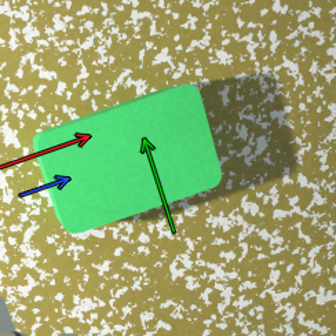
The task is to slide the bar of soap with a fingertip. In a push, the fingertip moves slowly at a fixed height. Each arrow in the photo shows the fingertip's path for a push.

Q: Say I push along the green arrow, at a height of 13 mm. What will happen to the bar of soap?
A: It slides, and turns counterclockwise by about 30° (seen from above).
